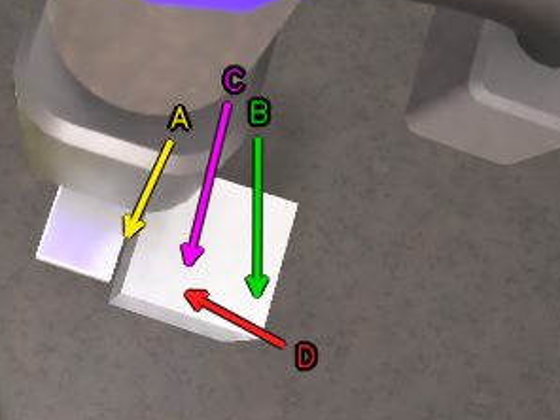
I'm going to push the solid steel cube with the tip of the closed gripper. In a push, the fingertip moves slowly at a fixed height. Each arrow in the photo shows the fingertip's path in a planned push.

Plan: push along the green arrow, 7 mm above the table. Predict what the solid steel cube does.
It slides, and turns clockwise by about 50° (seen from above).
